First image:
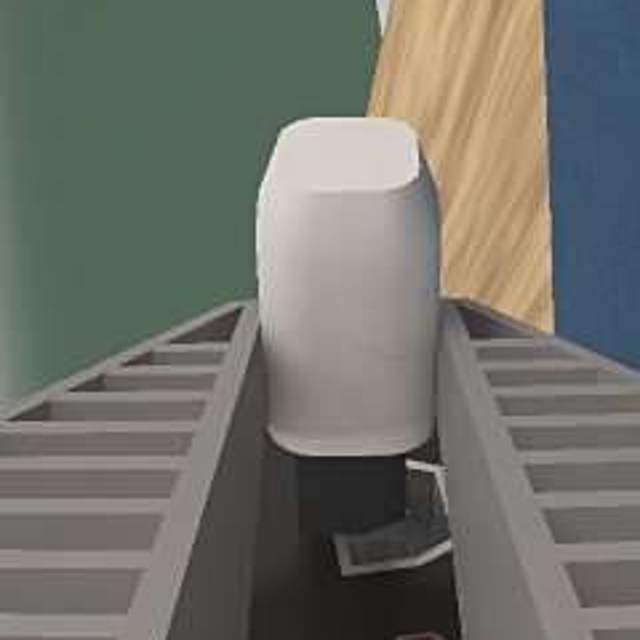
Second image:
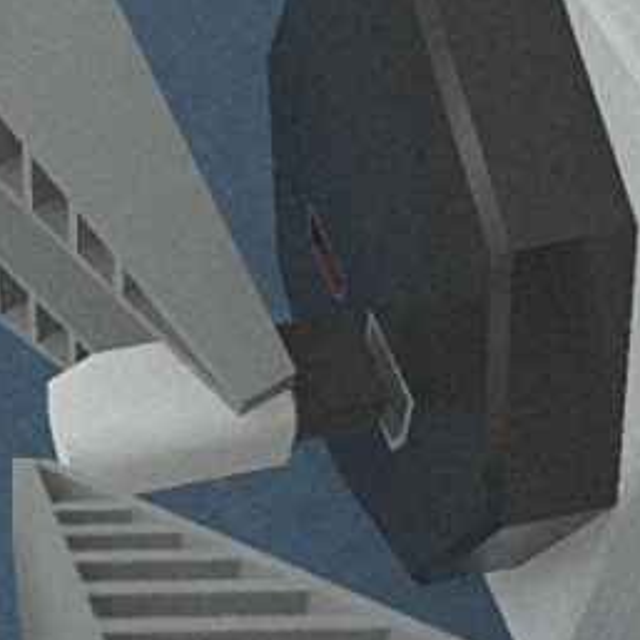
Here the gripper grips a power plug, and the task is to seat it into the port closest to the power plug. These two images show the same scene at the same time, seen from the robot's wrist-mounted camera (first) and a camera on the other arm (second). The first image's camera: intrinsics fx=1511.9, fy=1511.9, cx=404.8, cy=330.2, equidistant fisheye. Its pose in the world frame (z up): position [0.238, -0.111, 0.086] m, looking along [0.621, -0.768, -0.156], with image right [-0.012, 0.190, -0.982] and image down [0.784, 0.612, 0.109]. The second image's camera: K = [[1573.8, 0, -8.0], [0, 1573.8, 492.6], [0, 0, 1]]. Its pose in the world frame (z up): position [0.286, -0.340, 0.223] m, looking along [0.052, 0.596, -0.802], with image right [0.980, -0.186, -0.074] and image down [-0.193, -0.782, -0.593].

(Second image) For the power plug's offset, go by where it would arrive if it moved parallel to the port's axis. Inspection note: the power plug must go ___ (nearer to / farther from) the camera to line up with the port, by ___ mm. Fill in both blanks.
Farther from, 3.6 mm
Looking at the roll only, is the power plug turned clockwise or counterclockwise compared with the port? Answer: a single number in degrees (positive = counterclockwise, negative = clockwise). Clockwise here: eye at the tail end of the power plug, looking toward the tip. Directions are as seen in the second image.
-9
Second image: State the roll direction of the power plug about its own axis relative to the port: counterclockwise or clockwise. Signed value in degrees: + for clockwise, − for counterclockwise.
9
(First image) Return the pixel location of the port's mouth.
(392, 511)
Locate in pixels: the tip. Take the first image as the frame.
(352, 488)
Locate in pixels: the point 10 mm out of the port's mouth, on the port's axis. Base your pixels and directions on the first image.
(393, 439)
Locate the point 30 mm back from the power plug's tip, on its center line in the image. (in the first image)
(348, 245)
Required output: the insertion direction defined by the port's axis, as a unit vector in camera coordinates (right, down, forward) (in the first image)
[-0.01, 0.78, 0.62]
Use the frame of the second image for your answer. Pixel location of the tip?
(364, 375)
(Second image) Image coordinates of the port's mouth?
(384, 388)
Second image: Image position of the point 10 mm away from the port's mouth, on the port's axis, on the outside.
(309, 402)
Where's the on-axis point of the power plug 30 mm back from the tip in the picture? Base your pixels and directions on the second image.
(133, 421)
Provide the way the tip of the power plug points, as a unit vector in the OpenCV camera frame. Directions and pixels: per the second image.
[0.98, -0.19, 0.05]
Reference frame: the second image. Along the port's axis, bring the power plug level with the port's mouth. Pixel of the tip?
(390, 370)
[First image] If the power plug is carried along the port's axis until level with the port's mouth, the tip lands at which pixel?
(352, 511)
